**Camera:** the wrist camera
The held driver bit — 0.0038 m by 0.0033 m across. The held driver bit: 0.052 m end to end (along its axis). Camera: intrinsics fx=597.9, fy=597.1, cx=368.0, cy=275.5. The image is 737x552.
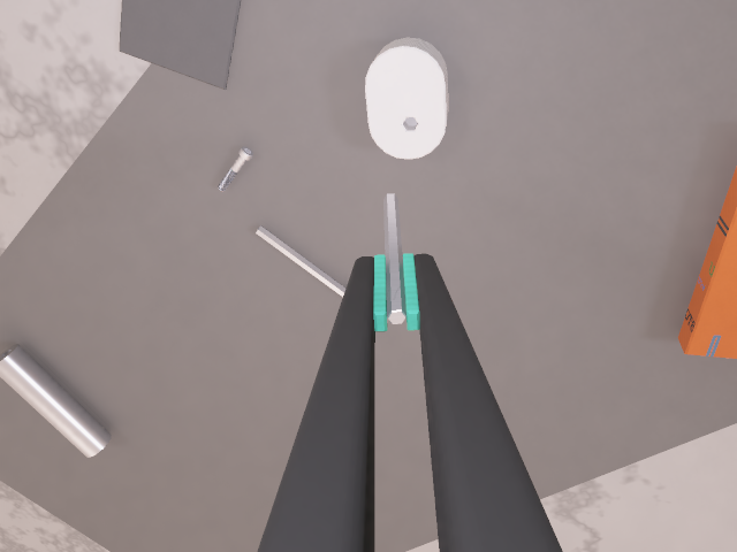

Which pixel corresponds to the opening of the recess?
(410, 124)
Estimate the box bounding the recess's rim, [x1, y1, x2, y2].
[403, 117, 417, 130]
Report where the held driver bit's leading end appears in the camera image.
(390, 199)
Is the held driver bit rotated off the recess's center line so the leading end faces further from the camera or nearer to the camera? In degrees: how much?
3.1° further
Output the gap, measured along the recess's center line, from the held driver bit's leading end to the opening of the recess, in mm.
31.8
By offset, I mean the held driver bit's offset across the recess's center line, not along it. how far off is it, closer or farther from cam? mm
farther, 9.1 mm
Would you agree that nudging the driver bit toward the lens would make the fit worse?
No
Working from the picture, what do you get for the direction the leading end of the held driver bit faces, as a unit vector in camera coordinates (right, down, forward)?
[0.01, -0.54, 0.84]
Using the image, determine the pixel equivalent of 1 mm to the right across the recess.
3.4
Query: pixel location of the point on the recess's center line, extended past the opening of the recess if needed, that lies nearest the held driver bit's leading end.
(396, 166)
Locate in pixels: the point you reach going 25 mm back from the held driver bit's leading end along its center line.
(393, 247)
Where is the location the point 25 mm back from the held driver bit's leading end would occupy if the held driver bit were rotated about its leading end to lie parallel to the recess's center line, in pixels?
(375, 247)
